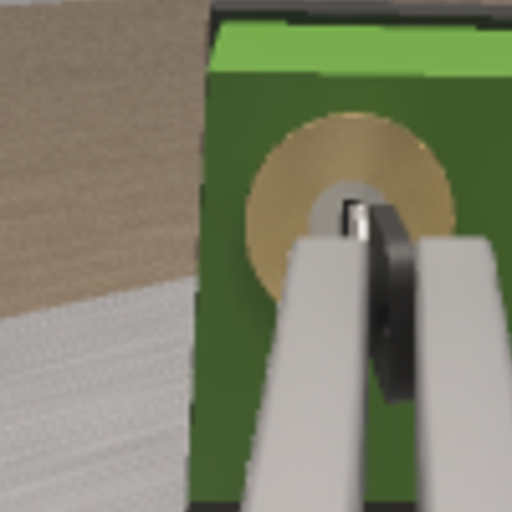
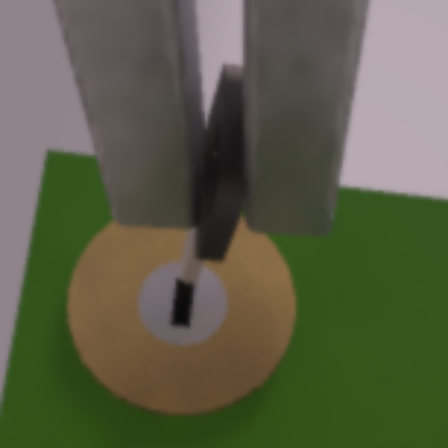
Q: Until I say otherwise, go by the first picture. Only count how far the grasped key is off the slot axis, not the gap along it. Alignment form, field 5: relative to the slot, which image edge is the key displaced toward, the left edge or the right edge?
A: Right edge
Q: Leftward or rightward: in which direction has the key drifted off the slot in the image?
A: Rightward
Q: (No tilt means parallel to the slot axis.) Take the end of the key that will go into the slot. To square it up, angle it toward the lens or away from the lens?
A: Toward the lens
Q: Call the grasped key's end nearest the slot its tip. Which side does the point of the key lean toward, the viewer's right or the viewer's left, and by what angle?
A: The viewer's left, 6°
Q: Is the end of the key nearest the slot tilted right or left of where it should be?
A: left
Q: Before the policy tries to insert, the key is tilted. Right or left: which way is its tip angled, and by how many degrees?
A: Left, 6 degrees
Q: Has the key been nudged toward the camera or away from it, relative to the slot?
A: Toward it
